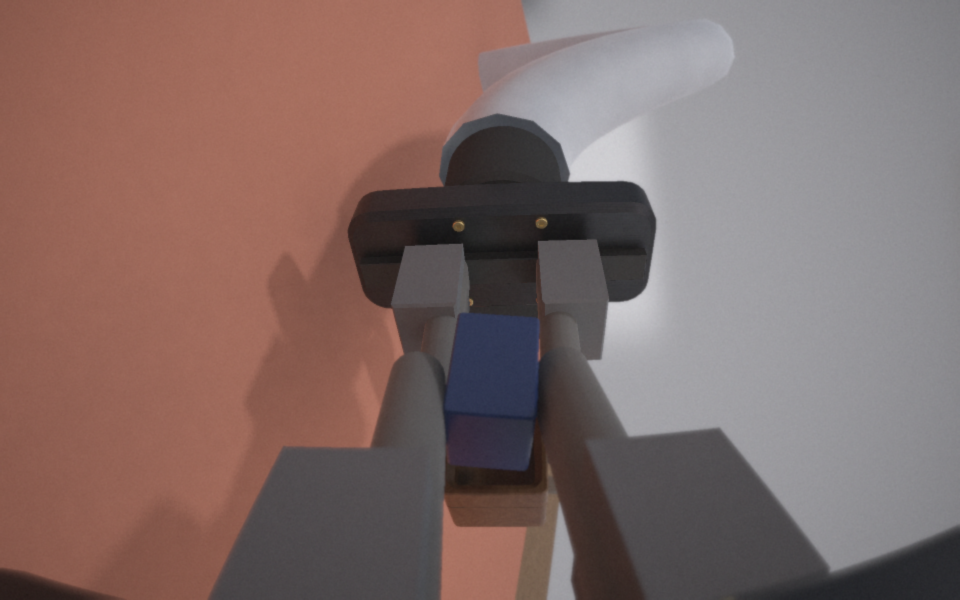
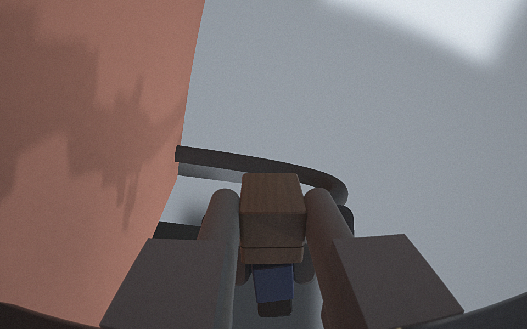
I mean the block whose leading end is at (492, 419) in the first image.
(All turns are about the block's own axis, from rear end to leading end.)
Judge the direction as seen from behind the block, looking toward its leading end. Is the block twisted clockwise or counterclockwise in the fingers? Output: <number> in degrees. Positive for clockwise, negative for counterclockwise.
8
